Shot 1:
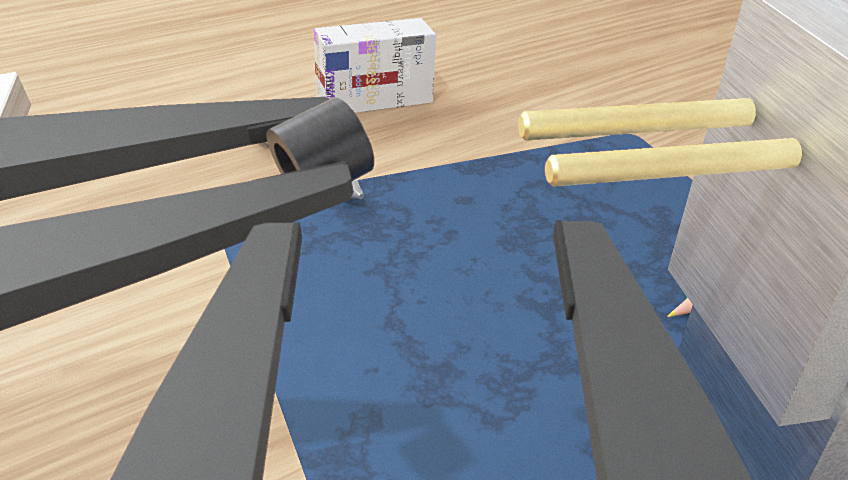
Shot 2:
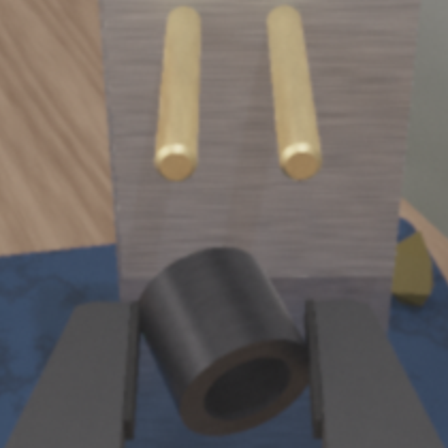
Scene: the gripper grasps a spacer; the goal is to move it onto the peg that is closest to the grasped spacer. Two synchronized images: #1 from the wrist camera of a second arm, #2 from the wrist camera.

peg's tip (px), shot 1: [521, 126]
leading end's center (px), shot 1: [352, 134]
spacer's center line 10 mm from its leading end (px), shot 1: [316, 153]
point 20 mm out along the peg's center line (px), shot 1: [443, 131]
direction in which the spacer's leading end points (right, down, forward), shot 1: [0.82, -0.48, 0.33]
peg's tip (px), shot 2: [175, 166]
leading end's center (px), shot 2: [199, 295]
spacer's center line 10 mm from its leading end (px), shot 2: [226, 348]
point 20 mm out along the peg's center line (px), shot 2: [172, 228]
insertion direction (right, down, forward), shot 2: [0.00, -0.60, 0.80]
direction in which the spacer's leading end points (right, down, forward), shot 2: [-0.37, -0.72, 0.59]
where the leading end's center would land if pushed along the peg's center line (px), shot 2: [202, 148]
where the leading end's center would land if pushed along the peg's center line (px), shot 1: [528, 123]
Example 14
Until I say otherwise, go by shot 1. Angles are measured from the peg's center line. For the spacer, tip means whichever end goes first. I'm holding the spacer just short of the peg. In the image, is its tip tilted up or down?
Up
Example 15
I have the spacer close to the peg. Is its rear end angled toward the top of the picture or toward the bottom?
Bottom
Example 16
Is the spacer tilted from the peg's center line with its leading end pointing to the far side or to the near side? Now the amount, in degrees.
far side, 13 degrees
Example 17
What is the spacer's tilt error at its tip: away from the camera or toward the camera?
The tip is off by 13° away from the camera.
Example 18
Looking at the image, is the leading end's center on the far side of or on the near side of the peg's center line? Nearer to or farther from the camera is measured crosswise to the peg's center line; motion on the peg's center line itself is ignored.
near side
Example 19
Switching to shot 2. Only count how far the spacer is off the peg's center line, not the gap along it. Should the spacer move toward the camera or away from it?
away
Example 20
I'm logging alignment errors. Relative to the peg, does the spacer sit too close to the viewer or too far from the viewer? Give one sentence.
It sits too close to the viewer.
